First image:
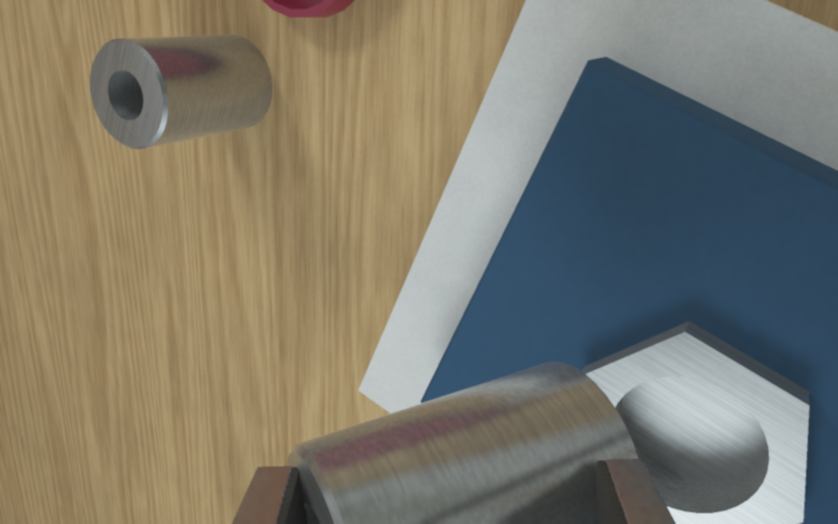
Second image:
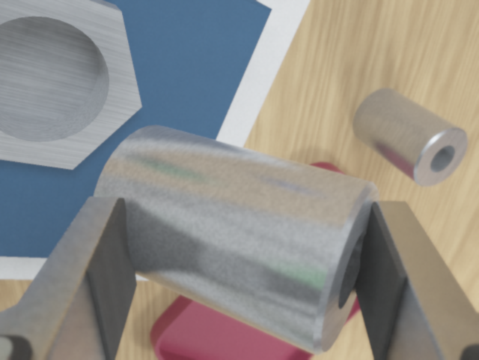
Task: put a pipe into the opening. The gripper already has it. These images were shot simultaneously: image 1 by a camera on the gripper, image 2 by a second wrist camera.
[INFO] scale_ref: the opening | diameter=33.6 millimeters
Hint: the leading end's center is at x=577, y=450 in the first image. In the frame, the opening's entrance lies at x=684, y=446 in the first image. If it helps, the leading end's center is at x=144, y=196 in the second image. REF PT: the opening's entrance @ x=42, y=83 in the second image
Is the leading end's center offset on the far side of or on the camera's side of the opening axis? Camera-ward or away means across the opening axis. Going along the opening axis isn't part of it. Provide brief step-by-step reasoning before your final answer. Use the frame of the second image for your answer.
The second image: leading end at x=144, y=196, opening at x=42, y=83
The first image: leading end at x=577, y=450, opening at x=684, y=446
Let g be the gap along the axis, d the offset away from the second image's camera, and s the offset to the right in the second image
s ≈ 11.6 mm
In the second image it looks 29.1 mm out along the axis: 0.38 g + 0.92 d - 0.11 s = 29.1
In the first image it looks 7.3 mm out along the axis: 0.52 g - 0.8 d + 0.28 s = 7.3
Solving: g = 35.8 mm, d = 18.2 mm
=> far side
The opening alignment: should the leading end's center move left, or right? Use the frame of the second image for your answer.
left
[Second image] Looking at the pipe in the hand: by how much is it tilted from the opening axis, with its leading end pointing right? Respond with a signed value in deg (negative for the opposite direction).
-35
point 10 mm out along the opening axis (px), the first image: x=677, y=470
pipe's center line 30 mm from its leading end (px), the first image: x=431, y=508
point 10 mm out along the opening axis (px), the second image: x=47, y=99
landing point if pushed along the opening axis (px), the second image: x=109, y=126
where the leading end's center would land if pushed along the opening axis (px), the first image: x=622, y=369
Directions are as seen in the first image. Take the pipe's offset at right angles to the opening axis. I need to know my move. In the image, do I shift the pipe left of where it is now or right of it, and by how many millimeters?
Right of it, 18.2 mm
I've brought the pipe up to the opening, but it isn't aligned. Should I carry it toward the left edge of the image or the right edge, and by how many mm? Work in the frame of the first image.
The right edge, 18.2 mm
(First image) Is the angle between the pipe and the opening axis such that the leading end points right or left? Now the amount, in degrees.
right, 33°
